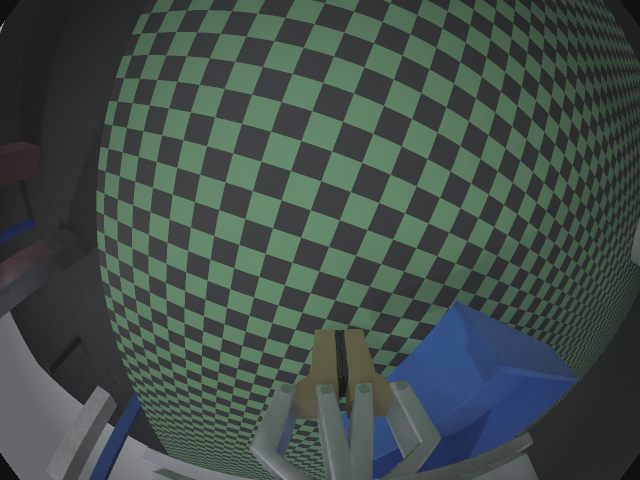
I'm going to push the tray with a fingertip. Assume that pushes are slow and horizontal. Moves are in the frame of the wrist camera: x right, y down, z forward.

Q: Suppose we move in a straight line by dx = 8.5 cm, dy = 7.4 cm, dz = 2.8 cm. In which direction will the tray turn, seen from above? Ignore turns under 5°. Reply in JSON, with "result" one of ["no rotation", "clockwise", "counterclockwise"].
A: {"result": "no rotation"}
